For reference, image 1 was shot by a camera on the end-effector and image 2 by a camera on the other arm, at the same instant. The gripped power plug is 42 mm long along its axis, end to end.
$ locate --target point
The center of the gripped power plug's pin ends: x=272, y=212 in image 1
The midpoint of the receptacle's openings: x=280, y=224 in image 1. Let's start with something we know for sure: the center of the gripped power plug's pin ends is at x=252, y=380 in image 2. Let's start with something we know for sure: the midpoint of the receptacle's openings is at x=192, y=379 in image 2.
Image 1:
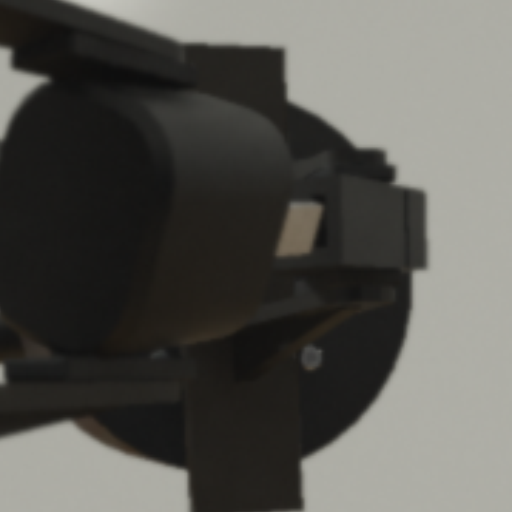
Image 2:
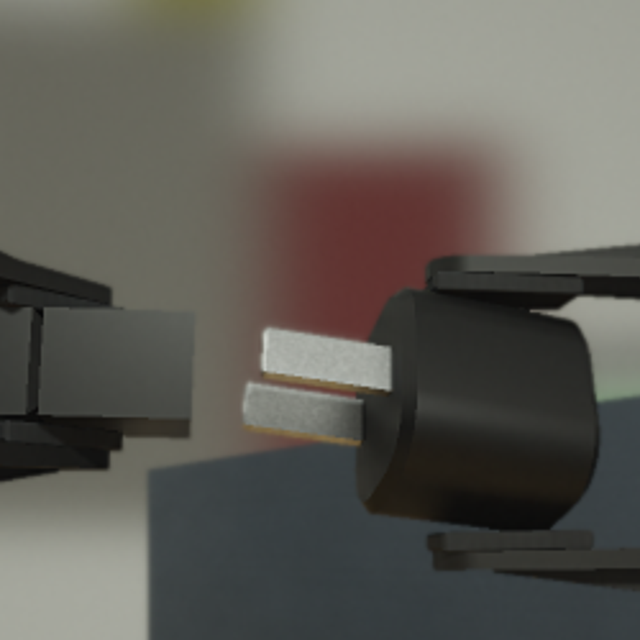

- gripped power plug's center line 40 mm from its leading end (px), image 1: x=72, y=219
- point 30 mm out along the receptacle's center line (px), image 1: x=133, y=209
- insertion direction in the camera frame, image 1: [0.47, -0.03, 0.88]
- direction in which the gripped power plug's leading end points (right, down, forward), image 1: [0.40, -0.12, 0.91]
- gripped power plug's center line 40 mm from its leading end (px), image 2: x=549, y=426
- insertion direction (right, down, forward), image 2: [-0.99, -0.03, -0.14]
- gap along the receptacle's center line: 7.5 mm
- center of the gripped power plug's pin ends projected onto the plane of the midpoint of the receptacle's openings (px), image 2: x=192, y=378
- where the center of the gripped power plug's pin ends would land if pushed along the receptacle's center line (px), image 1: x=304, y=216

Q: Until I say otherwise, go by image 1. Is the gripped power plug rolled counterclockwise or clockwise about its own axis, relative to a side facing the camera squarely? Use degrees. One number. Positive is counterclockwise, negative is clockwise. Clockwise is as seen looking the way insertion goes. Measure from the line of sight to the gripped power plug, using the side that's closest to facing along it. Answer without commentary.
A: -20

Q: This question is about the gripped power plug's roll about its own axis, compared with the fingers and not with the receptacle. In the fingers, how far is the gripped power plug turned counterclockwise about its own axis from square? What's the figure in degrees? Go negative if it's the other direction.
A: -23

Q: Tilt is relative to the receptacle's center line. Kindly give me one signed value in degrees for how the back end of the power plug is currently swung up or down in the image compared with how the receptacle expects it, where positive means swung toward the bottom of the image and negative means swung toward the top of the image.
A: +4°

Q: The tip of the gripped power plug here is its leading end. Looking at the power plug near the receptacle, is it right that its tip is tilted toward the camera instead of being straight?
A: No

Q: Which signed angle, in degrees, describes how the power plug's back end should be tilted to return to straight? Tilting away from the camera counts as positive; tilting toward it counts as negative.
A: +5°

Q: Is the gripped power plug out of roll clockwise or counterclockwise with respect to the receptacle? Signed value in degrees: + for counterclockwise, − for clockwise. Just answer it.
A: -23

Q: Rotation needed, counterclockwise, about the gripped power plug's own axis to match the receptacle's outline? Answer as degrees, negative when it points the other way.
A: 23

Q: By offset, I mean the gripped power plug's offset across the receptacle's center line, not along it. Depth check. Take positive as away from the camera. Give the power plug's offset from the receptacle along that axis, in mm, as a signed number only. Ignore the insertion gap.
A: -3.8
